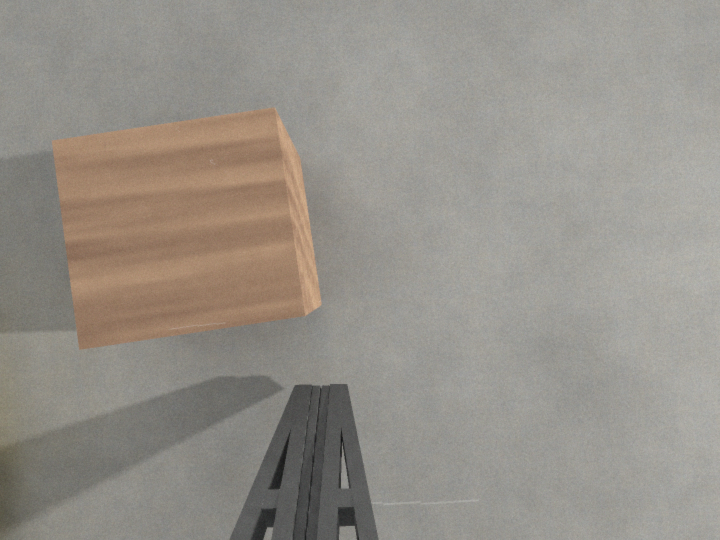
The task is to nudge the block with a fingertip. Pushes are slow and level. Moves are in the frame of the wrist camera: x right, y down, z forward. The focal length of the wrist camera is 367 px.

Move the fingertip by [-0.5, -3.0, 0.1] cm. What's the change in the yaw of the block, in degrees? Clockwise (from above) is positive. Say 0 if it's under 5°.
-14

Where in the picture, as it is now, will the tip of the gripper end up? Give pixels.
[304, 274]

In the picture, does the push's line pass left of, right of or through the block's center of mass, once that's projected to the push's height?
Right of it

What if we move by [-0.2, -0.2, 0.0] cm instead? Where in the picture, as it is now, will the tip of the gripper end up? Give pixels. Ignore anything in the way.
[314, 383]

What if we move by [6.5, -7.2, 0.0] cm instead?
[570, 113]
